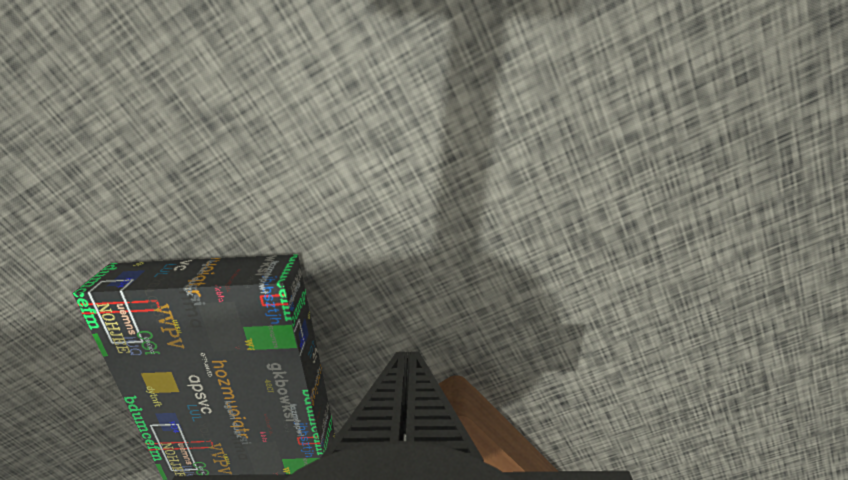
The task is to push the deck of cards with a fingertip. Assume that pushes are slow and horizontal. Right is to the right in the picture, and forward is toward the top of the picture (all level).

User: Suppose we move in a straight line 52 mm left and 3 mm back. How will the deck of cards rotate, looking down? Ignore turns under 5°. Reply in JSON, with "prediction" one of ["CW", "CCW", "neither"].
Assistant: {"prediction": "neither"}

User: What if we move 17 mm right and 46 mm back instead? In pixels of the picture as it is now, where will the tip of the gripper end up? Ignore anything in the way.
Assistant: (451, 454)
